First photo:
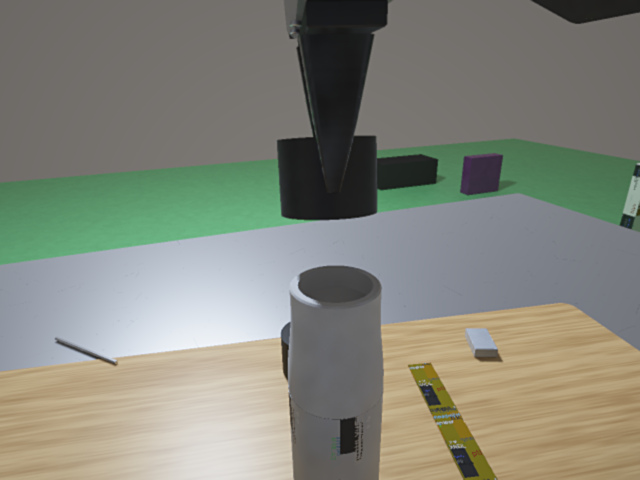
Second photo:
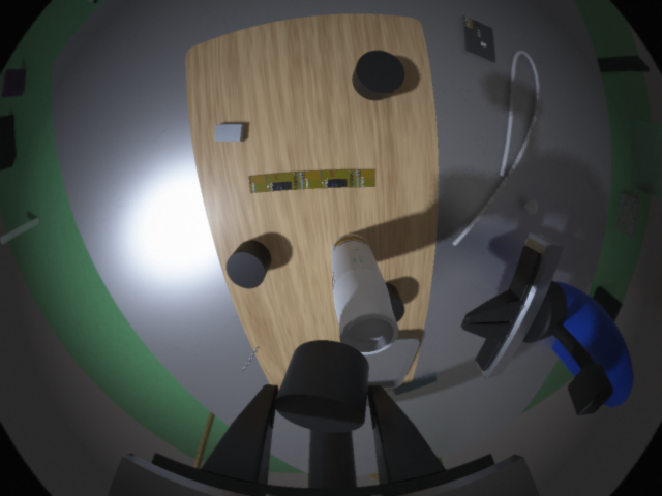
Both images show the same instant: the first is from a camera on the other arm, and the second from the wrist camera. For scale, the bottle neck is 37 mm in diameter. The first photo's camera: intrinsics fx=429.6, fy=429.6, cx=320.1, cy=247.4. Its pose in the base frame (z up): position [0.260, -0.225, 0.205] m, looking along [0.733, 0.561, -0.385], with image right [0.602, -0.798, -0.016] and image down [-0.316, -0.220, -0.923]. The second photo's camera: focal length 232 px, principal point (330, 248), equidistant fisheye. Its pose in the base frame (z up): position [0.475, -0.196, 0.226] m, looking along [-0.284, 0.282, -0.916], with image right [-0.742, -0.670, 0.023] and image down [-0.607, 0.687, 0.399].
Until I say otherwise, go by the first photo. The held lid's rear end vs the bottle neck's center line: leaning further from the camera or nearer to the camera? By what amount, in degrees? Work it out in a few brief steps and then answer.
If it were straight, the held lid would be seen about 72° from end-on
It's seen about 83° from end-on
Its rear end leans 83 - 72 = 11° further from the camera, so its leading end points nearer to the camera
Answer: 11° further
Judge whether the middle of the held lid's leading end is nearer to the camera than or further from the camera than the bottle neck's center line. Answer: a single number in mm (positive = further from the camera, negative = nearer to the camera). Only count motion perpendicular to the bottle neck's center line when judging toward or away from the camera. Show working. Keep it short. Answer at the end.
The first photo: leading end at (329, 213), bottle neck at (335, 283)
The second photo: leading end at (330, 365), bottle neck at (369, 336)
Let g be the gap along the axis, d the offset away from the first photo's camera, and s the offset to the right in the first photo
s ≈ -2.4 mm
In the first photo it looks 30.6 mm out along the axis: 0.89 g + 0.46 d = 30.6
In the second photo it looks -24.0 mm across the axis (right is positive): -0.94 d + 0.35 s = -24.0
Solving: g = 21.6 mm, d = 24.6 mm
Answer: +24.6
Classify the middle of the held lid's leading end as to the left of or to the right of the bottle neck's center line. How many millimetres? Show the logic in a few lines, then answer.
Leading end at (329, 213), bottle neck at (335, 283)
Gap along the axis ≈ 21.7 mm
Pushed straight on, it lands at (329, 258)
Its miss has a component of 5.7 px to the left
Scale that way ≈ 2.34 px/mm
Offset = 5.7 / 2.34 = 2.4 mm
Answer: 2.4 mm left
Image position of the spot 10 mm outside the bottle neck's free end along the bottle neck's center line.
(335, 261)
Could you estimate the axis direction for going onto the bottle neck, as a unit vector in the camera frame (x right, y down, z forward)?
[0.02, 0.92, 0.38]
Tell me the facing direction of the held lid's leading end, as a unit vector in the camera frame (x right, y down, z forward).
[0.04, 0.98, 0.21]
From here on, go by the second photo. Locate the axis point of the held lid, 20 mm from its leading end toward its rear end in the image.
(323, 396)
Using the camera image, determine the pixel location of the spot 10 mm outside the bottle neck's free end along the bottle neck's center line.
(372, 348)
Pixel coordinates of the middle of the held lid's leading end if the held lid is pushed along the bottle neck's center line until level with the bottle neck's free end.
(329, 337)
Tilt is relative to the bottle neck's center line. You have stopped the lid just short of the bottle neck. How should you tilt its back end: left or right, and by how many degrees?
Right, 11°
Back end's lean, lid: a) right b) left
b
